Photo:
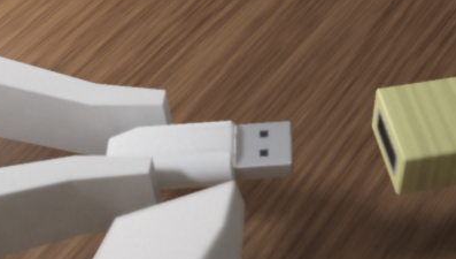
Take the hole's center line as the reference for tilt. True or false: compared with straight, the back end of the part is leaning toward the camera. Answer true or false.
false
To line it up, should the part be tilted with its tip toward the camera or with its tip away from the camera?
Tilt it 10.4° with its tip away from the camera.
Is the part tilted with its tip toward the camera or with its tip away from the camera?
It's tilted 10.4° with its tip toward the camera.
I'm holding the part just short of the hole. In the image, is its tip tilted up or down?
Down
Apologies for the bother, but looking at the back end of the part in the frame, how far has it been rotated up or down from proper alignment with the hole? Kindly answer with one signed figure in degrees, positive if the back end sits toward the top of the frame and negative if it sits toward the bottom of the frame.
+5.2°
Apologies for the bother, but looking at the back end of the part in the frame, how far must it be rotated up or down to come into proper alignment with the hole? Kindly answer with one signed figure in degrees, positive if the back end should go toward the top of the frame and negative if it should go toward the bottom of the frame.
-5.2°
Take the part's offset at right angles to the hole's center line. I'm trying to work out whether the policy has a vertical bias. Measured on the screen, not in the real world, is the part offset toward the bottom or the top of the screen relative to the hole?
Top
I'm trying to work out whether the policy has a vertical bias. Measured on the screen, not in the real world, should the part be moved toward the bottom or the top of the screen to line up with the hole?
Bottom
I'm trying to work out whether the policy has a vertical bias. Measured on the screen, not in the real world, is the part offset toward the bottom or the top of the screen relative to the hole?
Top
